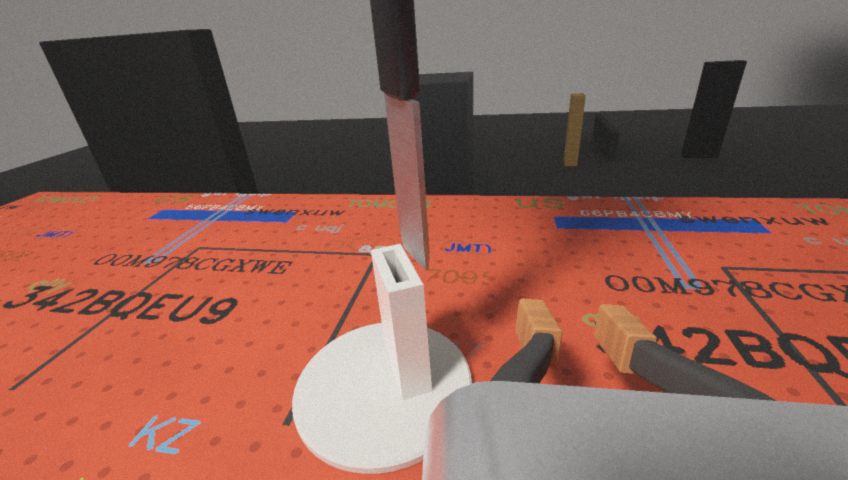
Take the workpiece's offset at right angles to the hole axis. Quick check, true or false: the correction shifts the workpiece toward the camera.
True
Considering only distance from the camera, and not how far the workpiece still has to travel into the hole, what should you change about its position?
Move it closer to the camera
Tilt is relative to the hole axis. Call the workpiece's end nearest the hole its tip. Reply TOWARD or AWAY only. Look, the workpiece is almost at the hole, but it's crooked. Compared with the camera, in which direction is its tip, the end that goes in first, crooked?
AWAY
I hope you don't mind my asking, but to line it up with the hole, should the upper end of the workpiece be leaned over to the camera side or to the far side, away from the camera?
Far side
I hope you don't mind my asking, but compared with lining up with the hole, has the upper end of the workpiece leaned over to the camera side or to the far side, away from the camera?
Camera side
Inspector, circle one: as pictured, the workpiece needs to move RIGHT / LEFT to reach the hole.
Left
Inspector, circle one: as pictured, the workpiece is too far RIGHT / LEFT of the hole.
Right
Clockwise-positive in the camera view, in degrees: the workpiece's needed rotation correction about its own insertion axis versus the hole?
10°
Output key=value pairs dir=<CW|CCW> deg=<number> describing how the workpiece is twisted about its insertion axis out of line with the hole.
dir=CCW deg=10
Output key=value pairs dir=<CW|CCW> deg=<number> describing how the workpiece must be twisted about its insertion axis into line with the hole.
dir=CW deg=10
